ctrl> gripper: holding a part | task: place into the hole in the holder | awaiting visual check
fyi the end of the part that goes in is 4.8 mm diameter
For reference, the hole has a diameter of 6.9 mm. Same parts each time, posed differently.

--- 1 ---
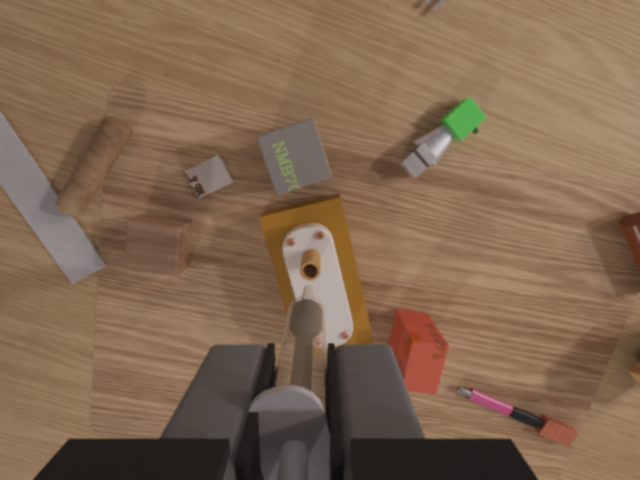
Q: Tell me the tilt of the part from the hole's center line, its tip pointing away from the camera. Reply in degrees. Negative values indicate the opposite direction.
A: 0

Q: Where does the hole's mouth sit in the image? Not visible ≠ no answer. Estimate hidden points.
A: (310, 271)

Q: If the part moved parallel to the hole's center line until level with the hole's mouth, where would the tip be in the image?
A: (310, 271)

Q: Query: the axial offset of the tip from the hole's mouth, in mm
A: 22 mm

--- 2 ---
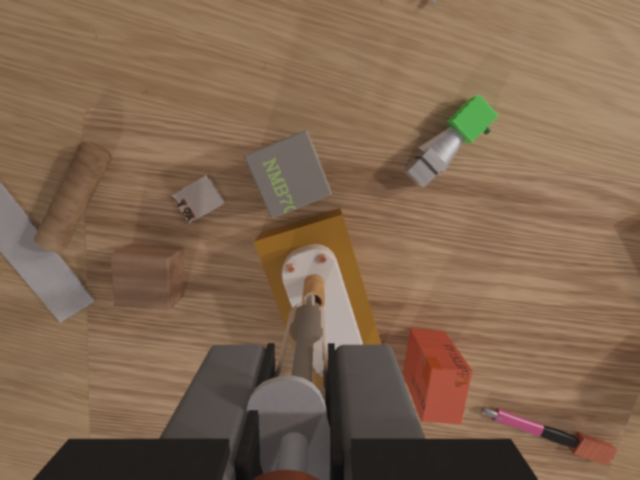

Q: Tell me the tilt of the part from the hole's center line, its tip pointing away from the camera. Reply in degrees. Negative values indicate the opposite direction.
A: 4

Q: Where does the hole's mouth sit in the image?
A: (313, 302)

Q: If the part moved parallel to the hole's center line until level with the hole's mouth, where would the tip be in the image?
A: (309, 294)

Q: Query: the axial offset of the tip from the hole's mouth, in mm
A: 3 mm

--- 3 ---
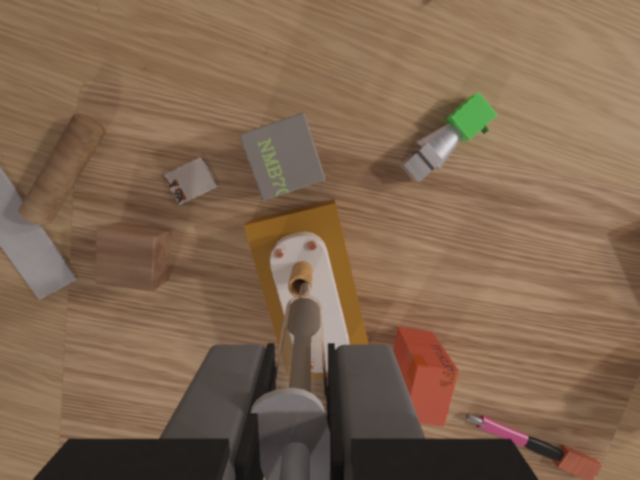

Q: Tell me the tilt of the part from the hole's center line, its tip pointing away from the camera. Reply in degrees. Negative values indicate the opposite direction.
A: -2

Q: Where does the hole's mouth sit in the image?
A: (299, 287)

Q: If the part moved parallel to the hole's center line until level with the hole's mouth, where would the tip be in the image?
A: (305, 286)

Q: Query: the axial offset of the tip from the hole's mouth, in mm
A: 1 mm

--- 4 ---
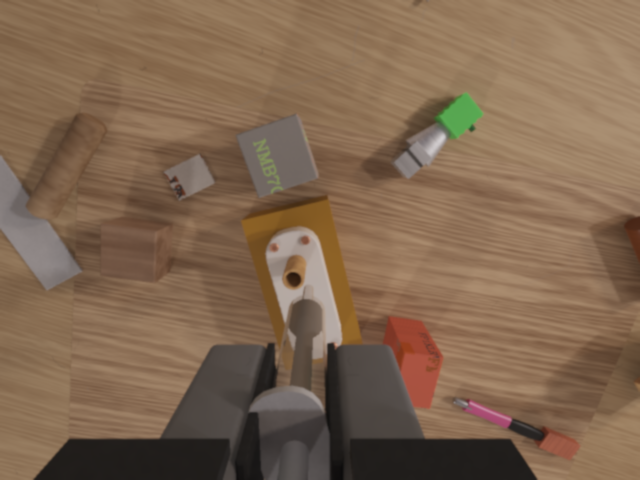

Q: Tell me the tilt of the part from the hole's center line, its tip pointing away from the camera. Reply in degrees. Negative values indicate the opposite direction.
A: 0

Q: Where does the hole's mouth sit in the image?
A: (293, 279)

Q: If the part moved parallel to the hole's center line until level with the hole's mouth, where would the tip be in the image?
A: (309, 279)

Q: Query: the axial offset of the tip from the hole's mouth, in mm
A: 11 mm

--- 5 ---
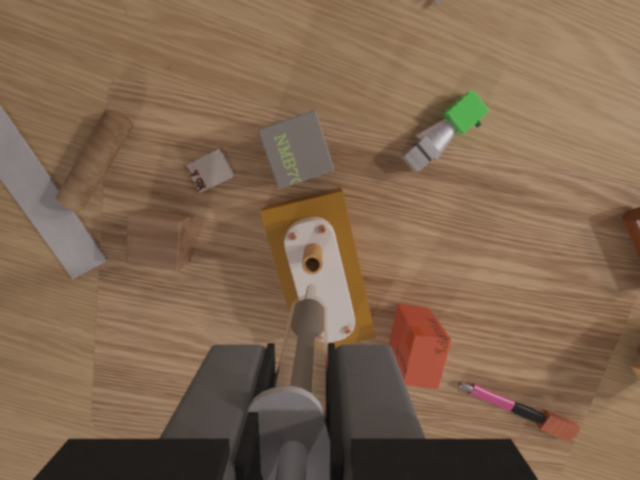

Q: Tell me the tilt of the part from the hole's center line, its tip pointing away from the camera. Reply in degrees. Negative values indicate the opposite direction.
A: 0

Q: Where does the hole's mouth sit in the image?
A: (312, 264)

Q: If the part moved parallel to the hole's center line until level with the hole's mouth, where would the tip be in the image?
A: (312, 270)

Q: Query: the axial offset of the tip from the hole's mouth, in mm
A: 22 mm

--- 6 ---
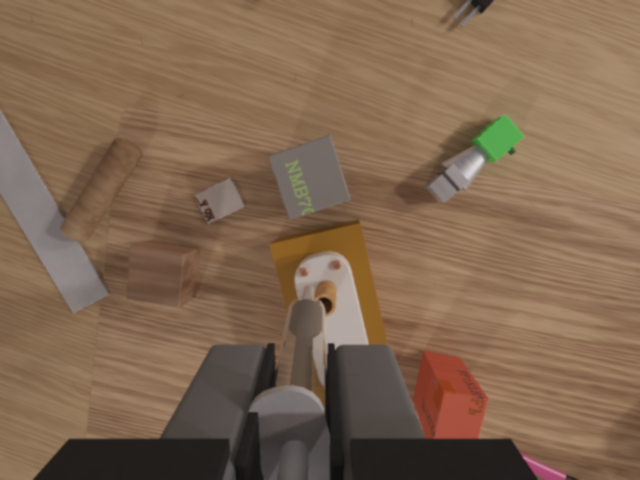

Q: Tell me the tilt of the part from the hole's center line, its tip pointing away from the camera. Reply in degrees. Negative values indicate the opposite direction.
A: -4

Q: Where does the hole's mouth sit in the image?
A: (323, 305)

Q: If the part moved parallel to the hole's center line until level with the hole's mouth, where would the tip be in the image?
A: (308, 289)

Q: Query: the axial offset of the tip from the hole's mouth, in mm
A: 0 mm

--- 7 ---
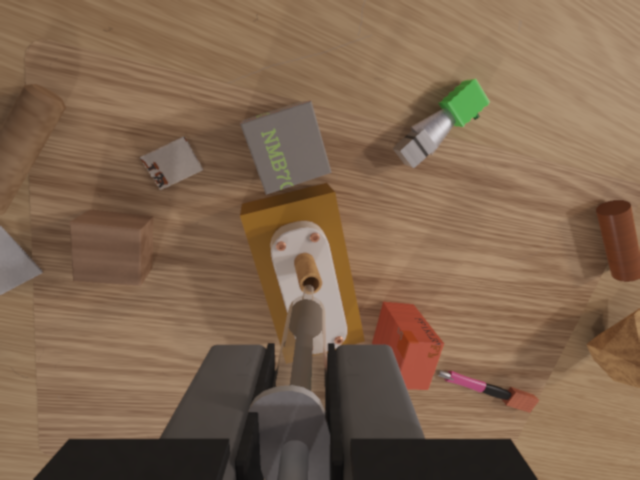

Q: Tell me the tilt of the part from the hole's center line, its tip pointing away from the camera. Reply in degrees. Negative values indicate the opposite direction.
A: 9

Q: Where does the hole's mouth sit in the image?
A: (310, 284)

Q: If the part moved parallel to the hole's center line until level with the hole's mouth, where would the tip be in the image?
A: (307, 286)

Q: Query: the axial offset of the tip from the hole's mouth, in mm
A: 2 mm

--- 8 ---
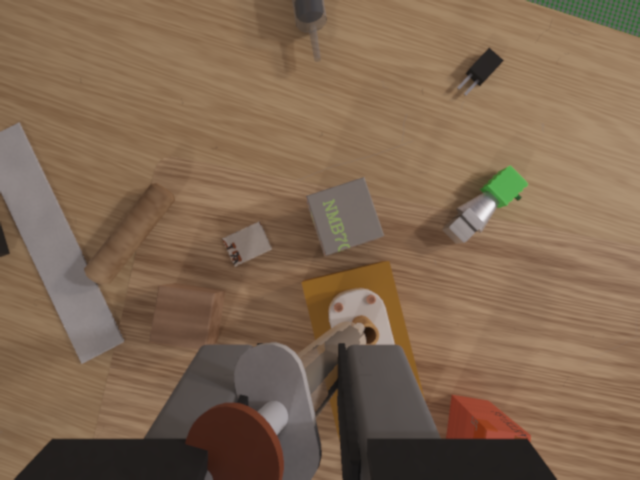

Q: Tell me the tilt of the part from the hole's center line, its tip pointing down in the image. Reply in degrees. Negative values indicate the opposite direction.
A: -1

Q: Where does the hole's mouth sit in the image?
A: (367, 335)

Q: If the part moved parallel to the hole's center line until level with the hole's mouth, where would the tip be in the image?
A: (358, 326)

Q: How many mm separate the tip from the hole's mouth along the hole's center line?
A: Can't tell exactly from nearly end-on: roughly 0 to 10 mm. A side view would help.
